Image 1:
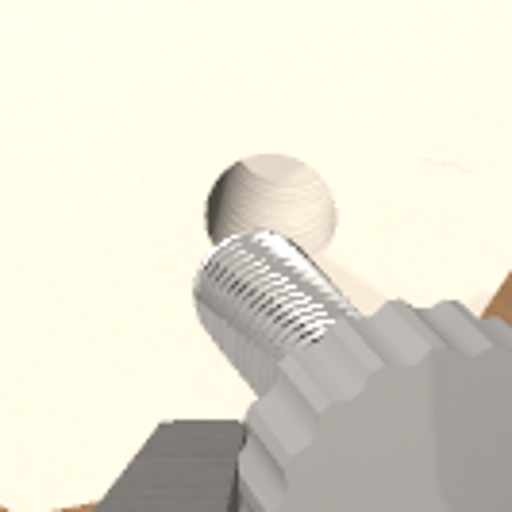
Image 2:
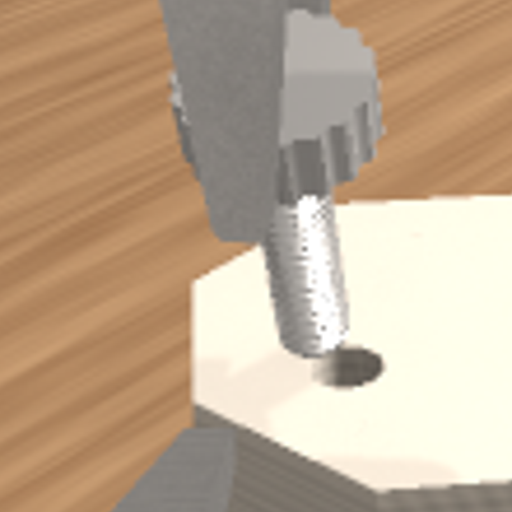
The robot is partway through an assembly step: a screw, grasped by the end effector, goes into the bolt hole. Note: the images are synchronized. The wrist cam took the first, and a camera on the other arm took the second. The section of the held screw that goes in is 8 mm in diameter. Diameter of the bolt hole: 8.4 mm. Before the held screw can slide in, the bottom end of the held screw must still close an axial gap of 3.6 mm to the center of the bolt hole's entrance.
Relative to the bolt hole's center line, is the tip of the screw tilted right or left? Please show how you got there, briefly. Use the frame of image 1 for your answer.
Tip at [251, 286]
30 mm back along its center line: [403, 467]
If it were straight, that would be at [216, 472]
The difference has a component of 183.6 px right
At about 18.73 px/mm, that's 183.6 / 18.73 = 9.8 mm
Its tail end leans asin(9.8 / 30) = 19° that way, so its tip points left
Answer: left

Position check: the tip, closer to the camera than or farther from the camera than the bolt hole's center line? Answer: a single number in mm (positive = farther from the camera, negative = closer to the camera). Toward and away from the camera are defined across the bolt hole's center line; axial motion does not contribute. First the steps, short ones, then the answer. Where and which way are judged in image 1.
Image 1: tip at [251, 286], bolt hole at [270, 216]
Image 2: tip at [314, 331], bolt hole at [346, 366]
Let g be the gap along the axis, d the offset away from image 1's camera, and s the offset to the right in image 1
s ≈ -0.4 mm
In image 1 it looks 4.6 mm out along the axis: 0.31 g + 0.95 d = 4.6
In image 2 it looks 3.9 mm out along the axis: 0.84 g + 0.19 d - 0.51 s = 3.9
Solving: g = 3.6 mm, d = 3.7 mm
Answer: 3.7

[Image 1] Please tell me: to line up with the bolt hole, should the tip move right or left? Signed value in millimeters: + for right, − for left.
0.4
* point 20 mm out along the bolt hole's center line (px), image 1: [251, 323]
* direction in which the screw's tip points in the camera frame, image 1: [-0.36, -0.26, 0.89]
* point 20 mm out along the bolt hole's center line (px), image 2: [340, 203]
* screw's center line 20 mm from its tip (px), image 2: [294, 204]
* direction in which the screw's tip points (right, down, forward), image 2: [0.04, 0.67, 0.74]
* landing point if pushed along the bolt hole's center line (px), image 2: [316, 359]
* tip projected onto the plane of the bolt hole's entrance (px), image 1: [255, 268]
